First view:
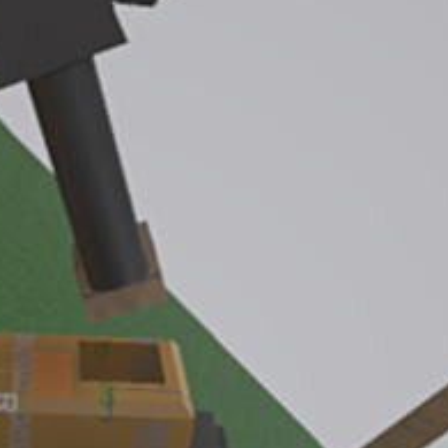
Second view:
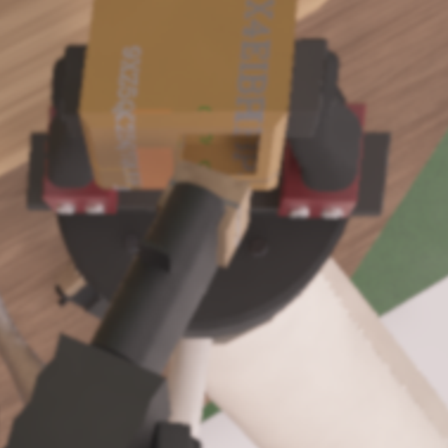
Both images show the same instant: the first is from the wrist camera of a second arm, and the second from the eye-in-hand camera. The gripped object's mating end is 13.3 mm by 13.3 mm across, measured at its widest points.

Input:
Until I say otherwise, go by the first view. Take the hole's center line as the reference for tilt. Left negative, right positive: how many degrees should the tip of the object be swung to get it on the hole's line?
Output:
-21°
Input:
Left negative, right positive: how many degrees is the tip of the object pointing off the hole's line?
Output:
21°
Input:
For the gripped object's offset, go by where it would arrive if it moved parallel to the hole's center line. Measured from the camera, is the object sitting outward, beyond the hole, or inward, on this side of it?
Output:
Outward
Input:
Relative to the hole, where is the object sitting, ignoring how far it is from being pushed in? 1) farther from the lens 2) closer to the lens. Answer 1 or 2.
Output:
1
